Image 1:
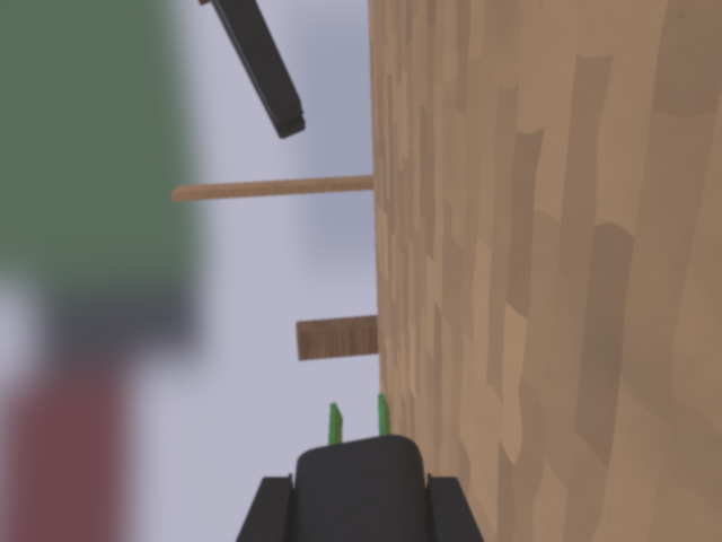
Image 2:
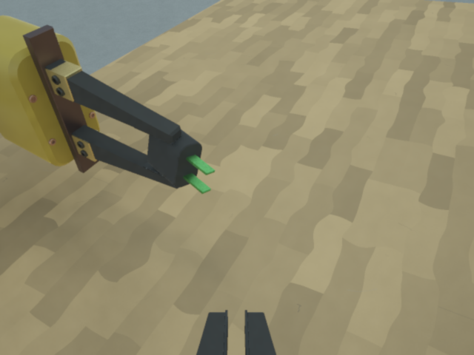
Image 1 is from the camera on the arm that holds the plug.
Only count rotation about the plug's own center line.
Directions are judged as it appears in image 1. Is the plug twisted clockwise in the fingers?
no
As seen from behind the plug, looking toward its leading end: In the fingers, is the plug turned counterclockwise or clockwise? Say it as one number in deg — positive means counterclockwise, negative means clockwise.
16.1
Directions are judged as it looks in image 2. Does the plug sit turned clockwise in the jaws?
yes
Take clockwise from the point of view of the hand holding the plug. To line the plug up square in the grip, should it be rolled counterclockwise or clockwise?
clockwise
